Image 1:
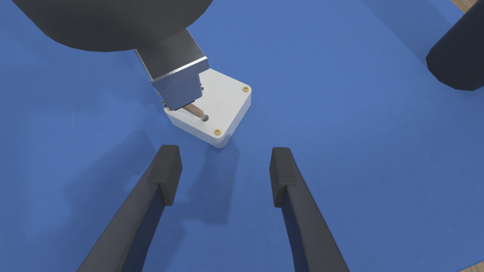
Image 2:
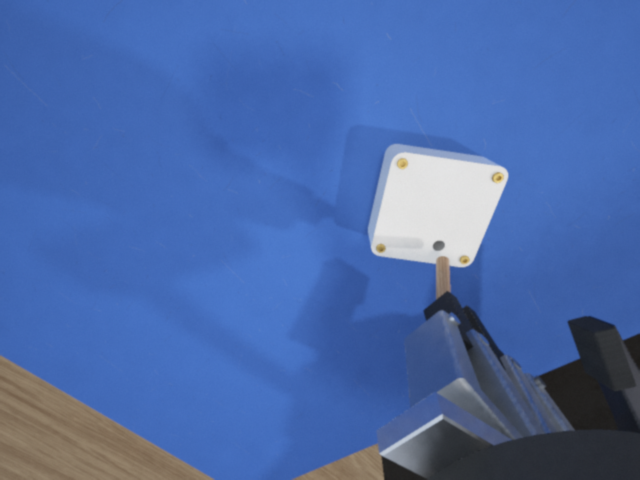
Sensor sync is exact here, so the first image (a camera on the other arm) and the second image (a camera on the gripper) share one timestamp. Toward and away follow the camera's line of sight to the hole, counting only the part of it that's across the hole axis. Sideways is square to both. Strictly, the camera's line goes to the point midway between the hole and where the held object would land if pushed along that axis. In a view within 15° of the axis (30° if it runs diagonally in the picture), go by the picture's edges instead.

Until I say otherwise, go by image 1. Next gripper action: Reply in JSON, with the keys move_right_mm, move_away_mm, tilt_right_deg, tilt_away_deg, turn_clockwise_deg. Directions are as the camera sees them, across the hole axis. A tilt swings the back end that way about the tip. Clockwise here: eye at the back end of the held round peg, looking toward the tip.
{"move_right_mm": 2.3, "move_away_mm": 1.5, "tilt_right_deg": 21, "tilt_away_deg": 4, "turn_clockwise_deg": 0}
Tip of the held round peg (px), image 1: [200, 113]
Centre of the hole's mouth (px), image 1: [204, 118]
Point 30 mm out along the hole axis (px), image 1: [198, 99]
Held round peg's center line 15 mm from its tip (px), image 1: [190, 107]
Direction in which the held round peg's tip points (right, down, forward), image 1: [0.32, 0.21, 0.93]
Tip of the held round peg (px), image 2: [442, 259]
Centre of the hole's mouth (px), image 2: [438, 245]
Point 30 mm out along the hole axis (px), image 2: [456, 275]
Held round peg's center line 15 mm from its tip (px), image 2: [443, 281]
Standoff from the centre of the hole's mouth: 11.4 mm
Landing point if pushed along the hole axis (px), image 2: [436, 249]
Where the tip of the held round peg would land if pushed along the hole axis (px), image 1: [202, 120]
